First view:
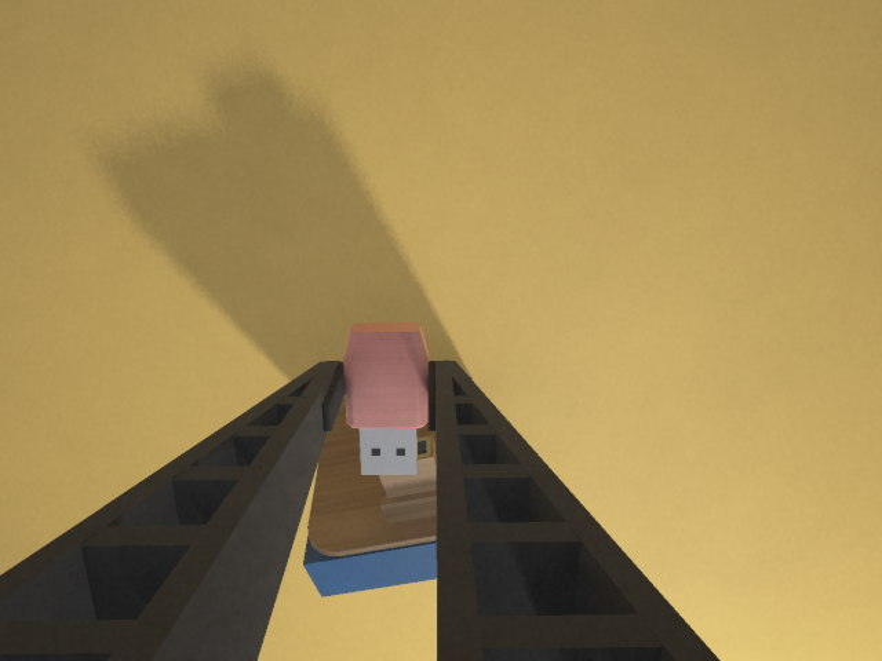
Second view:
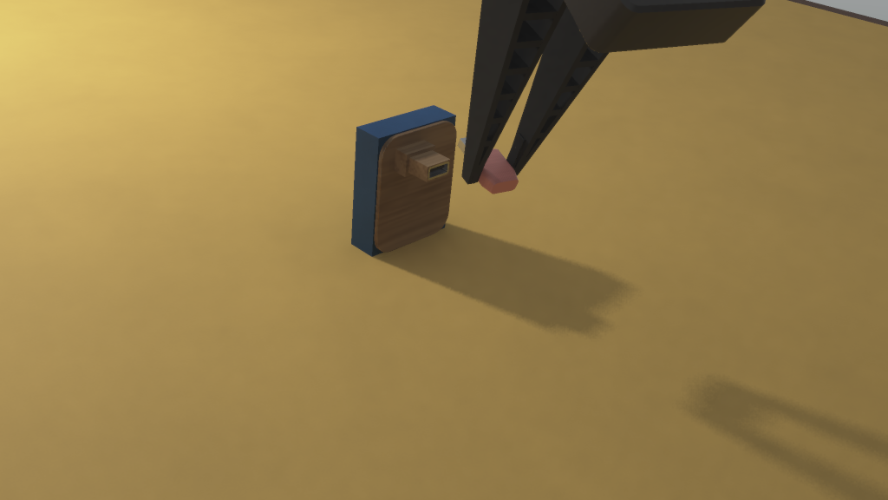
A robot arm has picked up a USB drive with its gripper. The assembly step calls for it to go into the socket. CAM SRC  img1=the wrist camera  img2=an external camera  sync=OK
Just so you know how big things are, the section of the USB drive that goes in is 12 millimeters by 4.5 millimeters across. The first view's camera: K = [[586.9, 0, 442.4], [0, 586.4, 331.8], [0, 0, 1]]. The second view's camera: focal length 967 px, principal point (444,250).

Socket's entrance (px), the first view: (404,450)
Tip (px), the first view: (389,470)
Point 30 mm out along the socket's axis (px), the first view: (375,365)
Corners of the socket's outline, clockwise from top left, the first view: (382,448), (426,440), (427,453), (382,461)
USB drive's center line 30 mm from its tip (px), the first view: (386,339)
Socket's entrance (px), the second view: (438,170)
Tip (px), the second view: (469,140)
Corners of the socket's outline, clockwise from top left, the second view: (430,169), (447,163), (446,171), (429,178)
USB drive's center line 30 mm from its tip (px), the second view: (501,182)
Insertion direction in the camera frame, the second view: [-0.70, -0.41, 0.58]
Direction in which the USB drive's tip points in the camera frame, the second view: [-0.48, -0.70, 0.52]
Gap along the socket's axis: 19 mm
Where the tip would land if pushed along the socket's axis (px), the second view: (440,126)
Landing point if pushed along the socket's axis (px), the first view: (409,523)
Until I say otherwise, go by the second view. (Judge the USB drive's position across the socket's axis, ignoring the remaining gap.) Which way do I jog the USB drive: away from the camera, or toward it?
away
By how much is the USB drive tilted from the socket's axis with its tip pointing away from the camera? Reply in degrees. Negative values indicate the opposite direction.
1
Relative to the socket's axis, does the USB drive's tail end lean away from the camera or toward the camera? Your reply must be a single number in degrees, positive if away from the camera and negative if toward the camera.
-1
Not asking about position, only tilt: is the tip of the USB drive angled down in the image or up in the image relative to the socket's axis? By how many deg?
Up, 22°
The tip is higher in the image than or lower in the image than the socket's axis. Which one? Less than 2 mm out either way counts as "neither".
Higher
